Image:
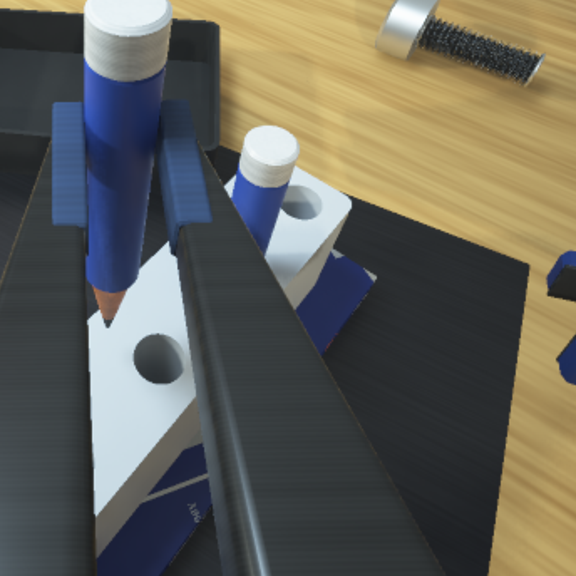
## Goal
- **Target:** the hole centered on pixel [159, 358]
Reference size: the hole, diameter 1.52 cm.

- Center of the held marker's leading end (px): (107, 326)
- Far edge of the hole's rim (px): (159, 333)
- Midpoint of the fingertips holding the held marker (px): (119, 118)
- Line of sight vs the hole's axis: 23°
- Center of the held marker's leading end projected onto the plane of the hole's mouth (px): (108, 350)
